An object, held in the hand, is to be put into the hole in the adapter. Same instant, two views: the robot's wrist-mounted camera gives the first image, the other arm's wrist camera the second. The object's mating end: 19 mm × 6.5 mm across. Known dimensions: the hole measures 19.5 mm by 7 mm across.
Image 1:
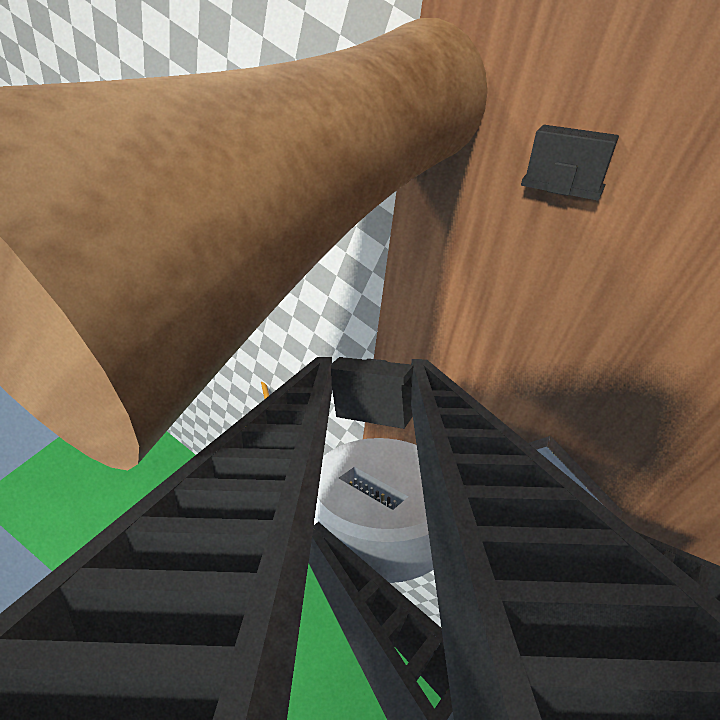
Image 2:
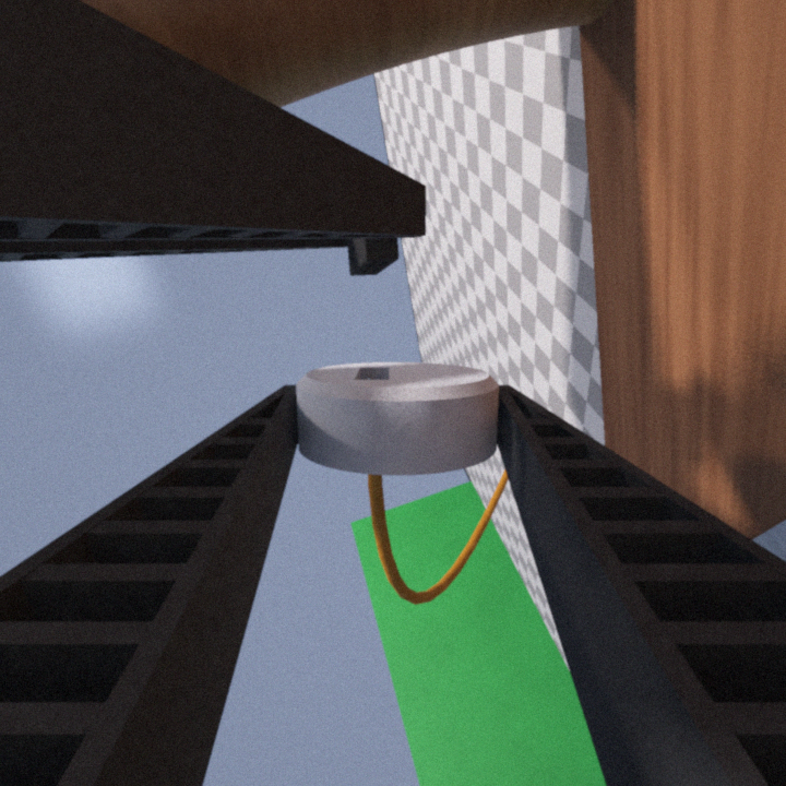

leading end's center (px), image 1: (374, 417)
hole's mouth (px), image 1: (372, 487)
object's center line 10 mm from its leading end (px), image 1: (370, 382)
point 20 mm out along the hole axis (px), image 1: (374, 424)
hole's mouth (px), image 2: (373, 373)
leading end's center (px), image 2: (372, 268)
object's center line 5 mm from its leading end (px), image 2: (370, 244)
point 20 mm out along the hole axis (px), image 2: (372, 279)
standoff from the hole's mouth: 0.022 m
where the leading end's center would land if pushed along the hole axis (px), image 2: (373, 373)
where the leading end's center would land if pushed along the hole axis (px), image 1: (372, 487)
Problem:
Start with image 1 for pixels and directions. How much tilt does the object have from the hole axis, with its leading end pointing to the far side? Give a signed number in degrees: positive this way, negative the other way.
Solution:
1
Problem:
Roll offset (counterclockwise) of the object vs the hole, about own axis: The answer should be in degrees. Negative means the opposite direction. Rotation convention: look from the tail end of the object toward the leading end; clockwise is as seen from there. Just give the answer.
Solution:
15
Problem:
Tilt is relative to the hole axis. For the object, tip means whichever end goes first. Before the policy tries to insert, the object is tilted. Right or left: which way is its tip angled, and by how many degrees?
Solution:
Right, 7 degrees
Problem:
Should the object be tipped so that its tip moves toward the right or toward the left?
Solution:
Its tip should move toward the left.
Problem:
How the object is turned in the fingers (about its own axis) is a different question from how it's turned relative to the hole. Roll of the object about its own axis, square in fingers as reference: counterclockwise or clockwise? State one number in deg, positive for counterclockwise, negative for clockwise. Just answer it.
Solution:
-25
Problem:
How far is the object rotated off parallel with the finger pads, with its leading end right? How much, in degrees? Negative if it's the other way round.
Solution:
7
